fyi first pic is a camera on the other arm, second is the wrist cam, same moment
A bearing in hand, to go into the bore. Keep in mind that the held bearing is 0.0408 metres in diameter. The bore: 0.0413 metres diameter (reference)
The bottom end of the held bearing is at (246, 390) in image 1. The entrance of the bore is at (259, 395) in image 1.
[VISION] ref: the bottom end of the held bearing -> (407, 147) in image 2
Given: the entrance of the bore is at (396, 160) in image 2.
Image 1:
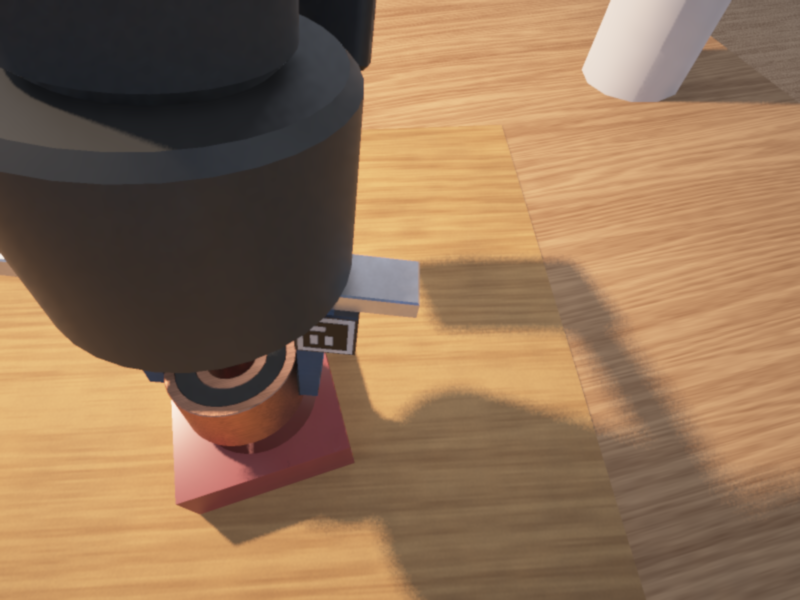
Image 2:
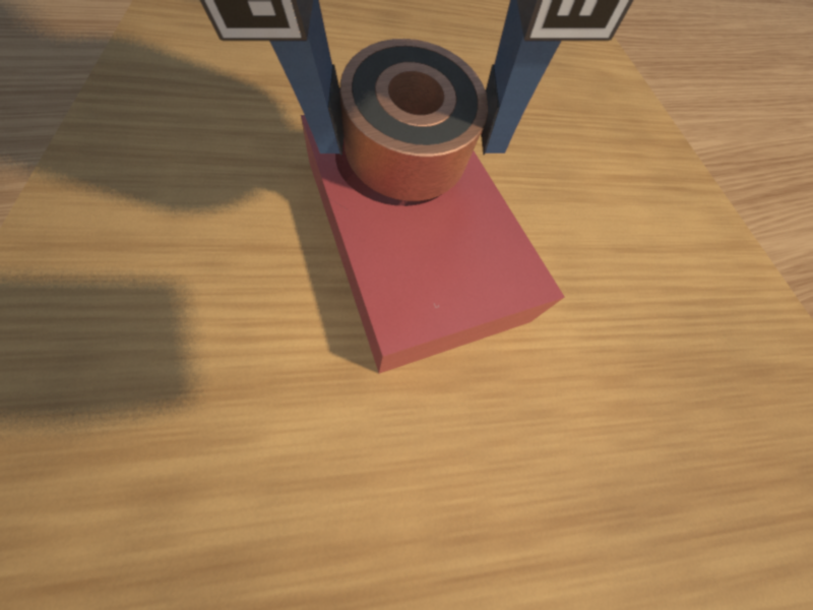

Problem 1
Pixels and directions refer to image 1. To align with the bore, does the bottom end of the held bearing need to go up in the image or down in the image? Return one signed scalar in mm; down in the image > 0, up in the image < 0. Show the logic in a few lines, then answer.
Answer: Lower end at (246, 390), bore at (259, 395)
Gap along the axis ≈ 5.0 mm
Pushed straight in, it lands at (250, 395)
Its miss has a component of 0.5 px down in the image
Scale that way ≈ 2.68 px/mm
Offset = 0.5 / 2.68 = 0.2 mm
Answer: -0.2
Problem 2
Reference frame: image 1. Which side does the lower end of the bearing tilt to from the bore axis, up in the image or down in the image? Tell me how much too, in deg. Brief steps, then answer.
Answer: Lower end at (246, 390)
10 mm back along its center line: (239, 374)
If it were straight, that would be at (237, 378)
The difference has a component of 4.5 px up in the image
At about 2.84 px/mm, that's 4.5 / 2.84 = 1.6 mm
Its rear end leans asin(1.6 / 10) = 9° that way, so its lower end points down in the image
Answer: Down, 9 deg
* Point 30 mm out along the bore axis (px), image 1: (232, 357)
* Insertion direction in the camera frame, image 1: [0.00, 0.56, 0.83]
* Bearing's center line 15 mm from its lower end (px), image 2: (414, 106)
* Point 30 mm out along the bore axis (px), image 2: (408, 59)
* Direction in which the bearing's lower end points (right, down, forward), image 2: [-0.13, 0.27, 0.95]
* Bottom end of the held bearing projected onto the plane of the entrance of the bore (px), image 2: (405, 160)
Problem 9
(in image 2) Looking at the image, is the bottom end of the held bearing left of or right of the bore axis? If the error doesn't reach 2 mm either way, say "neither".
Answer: Right
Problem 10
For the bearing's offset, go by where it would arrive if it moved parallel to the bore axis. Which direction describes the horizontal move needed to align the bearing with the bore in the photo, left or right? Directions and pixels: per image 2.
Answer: Left
